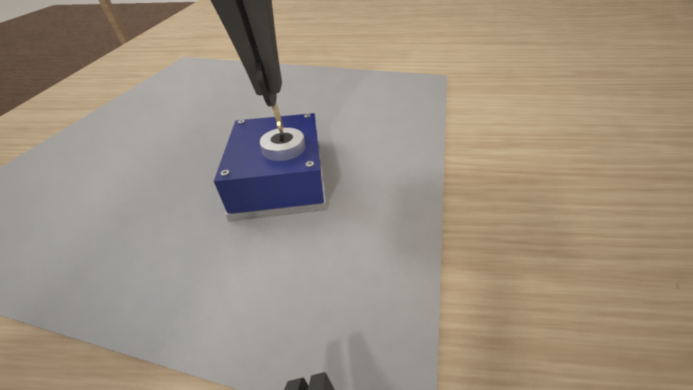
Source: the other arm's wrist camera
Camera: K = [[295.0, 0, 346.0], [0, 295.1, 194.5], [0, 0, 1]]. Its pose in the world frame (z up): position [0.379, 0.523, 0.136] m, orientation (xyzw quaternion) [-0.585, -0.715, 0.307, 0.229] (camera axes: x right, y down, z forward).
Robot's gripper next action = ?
Tilt the held part's rear end 4 degrees right, pivoting on its tip. Turn it 3 degrees counterclockwise, as seen from its rear end. Move the held part 1 mm left and 5 mm closer to the camera. Then slide it straight in.
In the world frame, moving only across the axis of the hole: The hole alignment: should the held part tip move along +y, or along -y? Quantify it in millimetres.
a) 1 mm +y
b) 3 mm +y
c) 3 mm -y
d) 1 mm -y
a
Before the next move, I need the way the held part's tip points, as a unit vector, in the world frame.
[0.04, 0.09, -0.99]
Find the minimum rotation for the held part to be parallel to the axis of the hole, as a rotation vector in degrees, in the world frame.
[-4, -2, 0]
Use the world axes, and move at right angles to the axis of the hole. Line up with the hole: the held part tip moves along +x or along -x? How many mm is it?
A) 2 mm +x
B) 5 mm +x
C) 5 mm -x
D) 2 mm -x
B
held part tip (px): (282, 131)
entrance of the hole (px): (281, 138)
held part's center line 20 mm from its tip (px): (273, 100)
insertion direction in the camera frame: [0.04, 0.76, 0.65]
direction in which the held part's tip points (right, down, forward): [0.12, 0.75, 0.66]
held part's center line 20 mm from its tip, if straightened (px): (275, 100)
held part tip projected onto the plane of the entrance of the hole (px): (282, 134)
